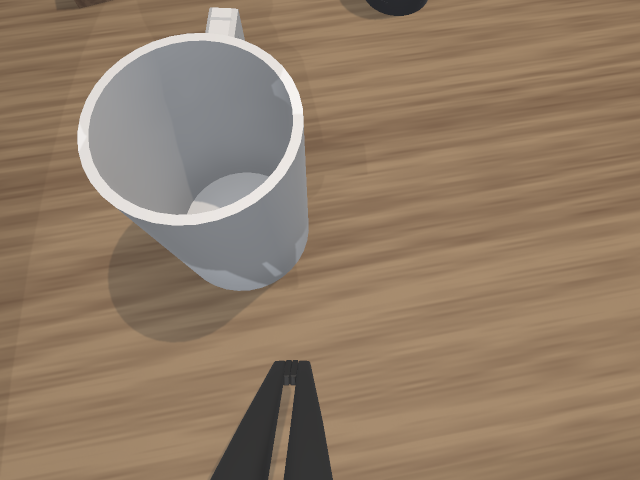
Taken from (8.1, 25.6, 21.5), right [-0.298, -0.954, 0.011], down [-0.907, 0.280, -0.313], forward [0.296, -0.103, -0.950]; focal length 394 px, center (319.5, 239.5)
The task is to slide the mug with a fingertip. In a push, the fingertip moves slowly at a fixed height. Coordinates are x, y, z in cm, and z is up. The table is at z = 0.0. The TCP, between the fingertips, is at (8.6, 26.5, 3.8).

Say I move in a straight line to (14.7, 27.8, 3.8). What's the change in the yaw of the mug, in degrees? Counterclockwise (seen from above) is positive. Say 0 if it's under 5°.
-8
